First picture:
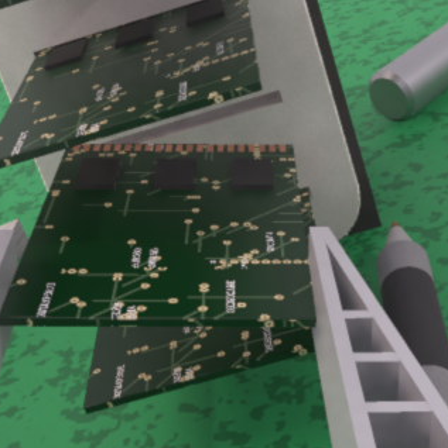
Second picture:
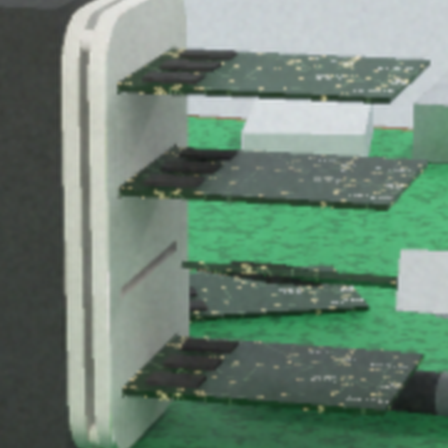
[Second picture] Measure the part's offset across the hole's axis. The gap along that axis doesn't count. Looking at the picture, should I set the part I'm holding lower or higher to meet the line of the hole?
lower
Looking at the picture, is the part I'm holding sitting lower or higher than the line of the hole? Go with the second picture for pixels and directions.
higher
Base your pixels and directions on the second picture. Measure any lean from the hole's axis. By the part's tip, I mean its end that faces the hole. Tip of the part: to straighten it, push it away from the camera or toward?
Toward
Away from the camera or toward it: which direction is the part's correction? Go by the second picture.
Toward the camera.
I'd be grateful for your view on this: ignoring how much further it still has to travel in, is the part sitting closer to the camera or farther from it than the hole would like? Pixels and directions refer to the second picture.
farther
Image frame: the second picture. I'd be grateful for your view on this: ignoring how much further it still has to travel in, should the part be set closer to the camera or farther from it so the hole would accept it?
closer
